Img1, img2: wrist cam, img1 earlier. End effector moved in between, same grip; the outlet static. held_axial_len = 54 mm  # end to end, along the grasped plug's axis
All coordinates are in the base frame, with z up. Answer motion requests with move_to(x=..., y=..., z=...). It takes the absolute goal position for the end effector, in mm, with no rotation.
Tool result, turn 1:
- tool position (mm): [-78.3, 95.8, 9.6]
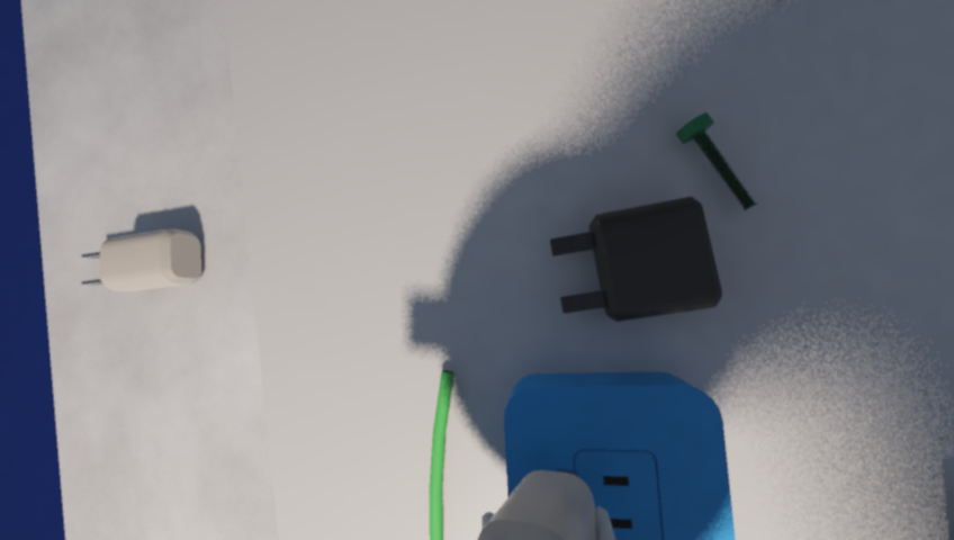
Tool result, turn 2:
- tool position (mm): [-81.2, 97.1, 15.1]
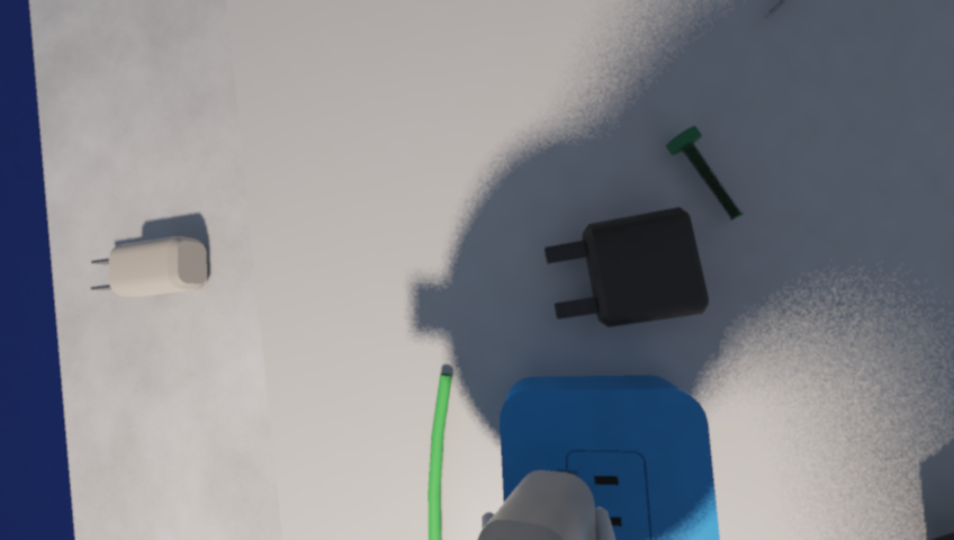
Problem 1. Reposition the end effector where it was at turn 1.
move_to(x=-78.3, y=95.8, z=9.6)
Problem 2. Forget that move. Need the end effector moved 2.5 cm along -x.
move_to(x=-106.2, y=97.1, z=15.1)
